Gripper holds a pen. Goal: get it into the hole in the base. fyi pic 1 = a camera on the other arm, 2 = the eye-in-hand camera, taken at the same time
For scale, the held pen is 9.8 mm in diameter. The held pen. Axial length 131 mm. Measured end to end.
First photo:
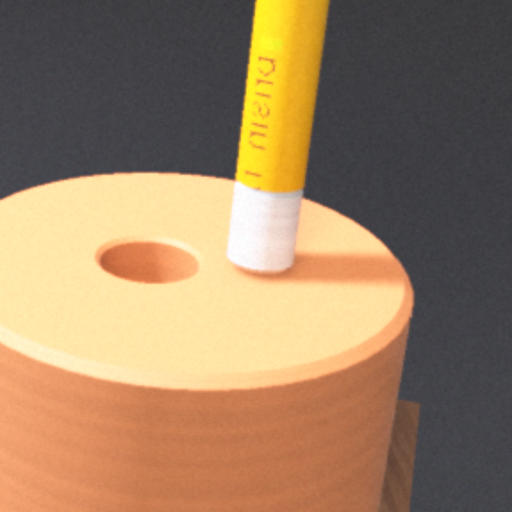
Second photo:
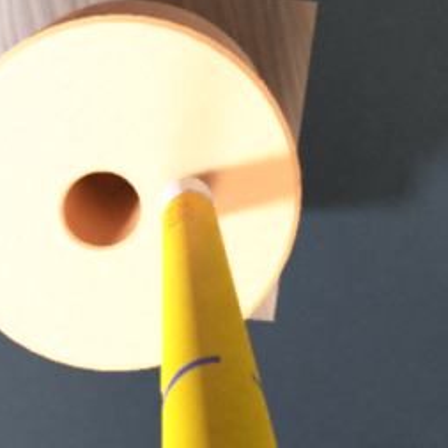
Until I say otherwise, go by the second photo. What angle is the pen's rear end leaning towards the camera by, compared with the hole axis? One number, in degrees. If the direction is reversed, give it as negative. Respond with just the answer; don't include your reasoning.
4.1

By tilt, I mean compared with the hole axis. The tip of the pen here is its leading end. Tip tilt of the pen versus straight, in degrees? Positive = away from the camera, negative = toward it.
+4.1°

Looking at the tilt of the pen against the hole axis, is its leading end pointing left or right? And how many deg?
left, 0.6°

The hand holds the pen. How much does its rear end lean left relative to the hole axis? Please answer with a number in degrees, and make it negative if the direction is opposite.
-0.6

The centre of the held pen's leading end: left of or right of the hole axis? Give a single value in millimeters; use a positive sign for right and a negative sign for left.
16

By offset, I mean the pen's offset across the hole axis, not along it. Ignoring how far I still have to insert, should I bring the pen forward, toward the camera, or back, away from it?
I should bring it back.

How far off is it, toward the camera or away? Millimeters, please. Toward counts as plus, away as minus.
+4 mm

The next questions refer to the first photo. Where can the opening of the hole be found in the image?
(149, 258)

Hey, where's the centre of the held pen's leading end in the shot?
(259, 263)

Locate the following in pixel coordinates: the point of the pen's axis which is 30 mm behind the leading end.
(284, 68)

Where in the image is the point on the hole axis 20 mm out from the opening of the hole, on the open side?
(156, 134)

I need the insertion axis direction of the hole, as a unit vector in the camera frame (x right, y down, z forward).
[-0.02, 0.92, 0.39]

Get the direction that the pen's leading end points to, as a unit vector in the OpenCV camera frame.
[-0.06, 0.94, 0.33]

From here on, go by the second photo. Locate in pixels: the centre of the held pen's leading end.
(187, 200)

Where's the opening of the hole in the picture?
(102, 210)

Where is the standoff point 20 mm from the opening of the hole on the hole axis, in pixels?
(91, 247)

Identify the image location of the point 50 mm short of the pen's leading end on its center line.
(198, 288)

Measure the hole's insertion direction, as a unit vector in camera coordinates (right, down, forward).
[-0.06, -0.09, 0.99]

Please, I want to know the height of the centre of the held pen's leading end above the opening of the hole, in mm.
0 mm

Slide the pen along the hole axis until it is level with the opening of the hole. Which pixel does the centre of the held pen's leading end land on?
(187, 200)

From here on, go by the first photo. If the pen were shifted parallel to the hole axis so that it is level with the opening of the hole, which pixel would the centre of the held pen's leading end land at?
(259, 266)
